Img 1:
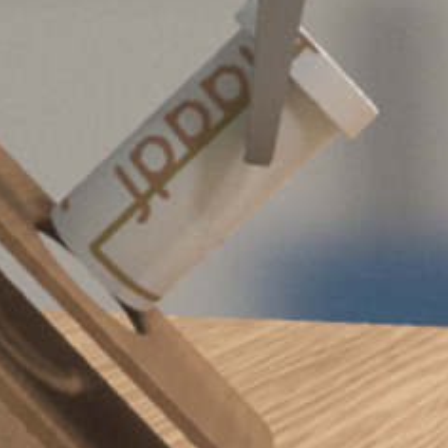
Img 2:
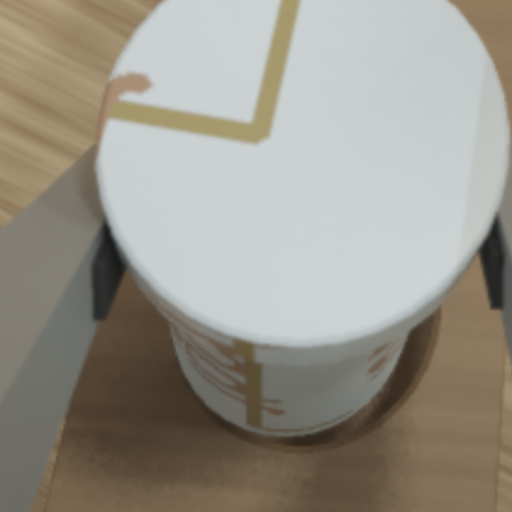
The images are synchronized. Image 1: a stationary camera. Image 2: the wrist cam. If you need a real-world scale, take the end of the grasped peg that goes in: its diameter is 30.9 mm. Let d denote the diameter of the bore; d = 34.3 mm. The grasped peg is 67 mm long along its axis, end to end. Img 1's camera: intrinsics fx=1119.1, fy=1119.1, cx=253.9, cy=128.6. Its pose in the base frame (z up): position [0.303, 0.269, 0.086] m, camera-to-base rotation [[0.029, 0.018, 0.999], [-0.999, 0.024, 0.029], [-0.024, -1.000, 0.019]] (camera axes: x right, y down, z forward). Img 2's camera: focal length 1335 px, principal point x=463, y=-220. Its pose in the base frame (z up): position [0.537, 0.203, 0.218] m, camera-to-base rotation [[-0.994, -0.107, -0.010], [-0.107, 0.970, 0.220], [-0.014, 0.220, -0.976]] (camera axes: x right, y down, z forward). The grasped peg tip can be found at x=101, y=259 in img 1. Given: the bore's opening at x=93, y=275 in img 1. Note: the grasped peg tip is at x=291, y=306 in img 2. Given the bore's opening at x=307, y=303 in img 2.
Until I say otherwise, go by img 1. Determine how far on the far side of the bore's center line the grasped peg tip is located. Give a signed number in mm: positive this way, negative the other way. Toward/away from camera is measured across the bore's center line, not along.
1.8
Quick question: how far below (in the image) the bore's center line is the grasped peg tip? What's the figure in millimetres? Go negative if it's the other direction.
-1.3
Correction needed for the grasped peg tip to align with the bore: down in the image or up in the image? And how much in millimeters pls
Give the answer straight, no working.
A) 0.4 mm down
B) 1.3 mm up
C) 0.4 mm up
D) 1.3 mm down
D
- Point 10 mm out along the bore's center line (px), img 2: x=304, y=285
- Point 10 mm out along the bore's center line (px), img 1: x=125, y=243
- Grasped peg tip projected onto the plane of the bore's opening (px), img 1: x=90, y=269
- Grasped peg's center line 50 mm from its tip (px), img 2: x=302, y=185
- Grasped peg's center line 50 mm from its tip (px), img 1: x=264, y=103
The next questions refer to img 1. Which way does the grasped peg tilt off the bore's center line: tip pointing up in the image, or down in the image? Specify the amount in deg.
Up, 1°
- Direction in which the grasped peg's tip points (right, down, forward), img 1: [-0.72, 0.69, 0.07]
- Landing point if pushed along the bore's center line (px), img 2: x=292, y=312
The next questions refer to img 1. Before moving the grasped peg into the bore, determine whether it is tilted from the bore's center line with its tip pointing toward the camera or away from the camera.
Away
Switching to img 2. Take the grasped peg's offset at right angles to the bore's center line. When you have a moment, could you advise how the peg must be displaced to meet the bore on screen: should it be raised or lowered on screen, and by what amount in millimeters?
Raised, 1.2 mm
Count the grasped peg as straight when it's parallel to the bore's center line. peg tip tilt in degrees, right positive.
-3
